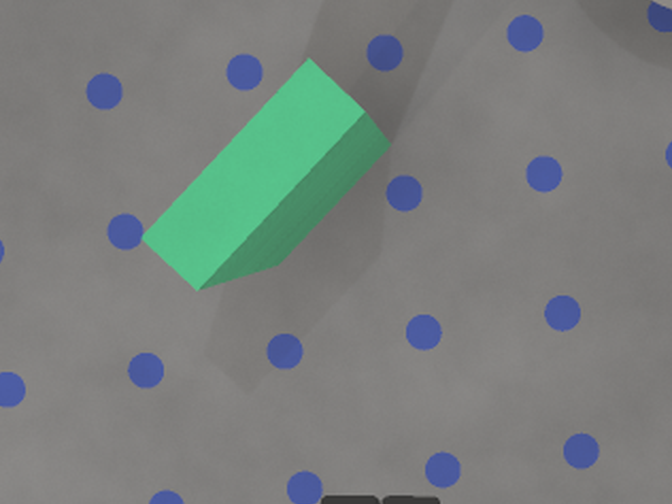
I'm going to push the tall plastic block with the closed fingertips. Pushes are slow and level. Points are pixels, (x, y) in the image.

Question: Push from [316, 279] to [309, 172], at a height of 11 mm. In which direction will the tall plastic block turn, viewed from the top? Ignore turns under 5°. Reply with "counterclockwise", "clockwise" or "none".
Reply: clockwise
